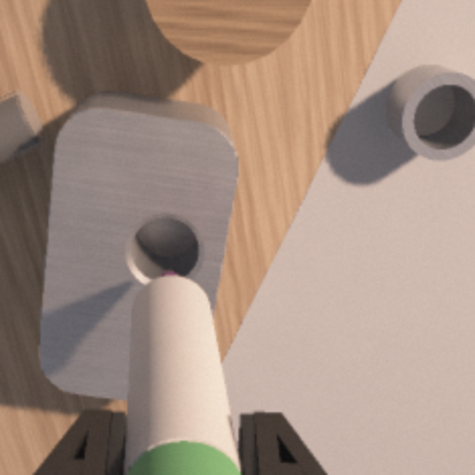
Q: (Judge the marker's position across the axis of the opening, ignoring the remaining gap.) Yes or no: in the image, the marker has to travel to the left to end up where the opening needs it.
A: Yes

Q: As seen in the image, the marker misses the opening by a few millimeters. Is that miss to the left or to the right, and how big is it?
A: To the right, 1 mm

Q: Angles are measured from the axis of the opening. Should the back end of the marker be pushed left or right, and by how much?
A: Left, 3°

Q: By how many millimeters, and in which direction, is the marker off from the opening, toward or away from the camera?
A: 1 mm away from the camera

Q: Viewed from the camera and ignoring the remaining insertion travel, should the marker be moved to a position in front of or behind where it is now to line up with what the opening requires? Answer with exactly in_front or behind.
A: in_front

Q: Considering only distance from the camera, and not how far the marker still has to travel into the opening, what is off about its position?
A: It is too far from the camera
